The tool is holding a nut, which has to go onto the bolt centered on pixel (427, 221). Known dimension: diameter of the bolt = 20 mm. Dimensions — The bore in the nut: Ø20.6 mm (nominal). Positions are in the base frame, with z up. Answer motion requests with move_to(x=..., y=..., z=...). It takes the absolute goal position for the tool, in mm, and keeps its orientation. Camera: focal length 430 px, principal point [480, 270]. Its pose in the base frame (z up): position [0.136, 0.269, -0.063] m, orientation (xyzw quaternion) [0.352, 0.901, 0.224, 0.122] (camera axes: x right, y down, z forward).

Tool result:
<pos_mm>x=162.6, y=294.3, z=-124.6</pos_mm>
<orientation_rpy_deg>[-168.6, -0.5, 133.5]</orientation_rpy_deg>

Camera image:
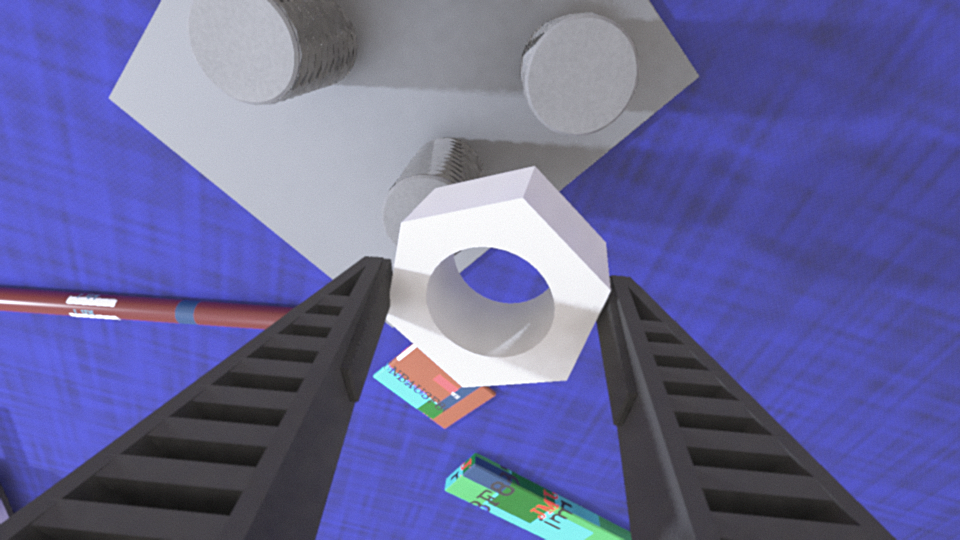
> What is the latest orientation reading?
[-168.6, -0.5, 133.5]
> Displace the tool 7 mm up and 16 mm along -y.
move_to(x=162.6, y=278.3, z=-117.6)
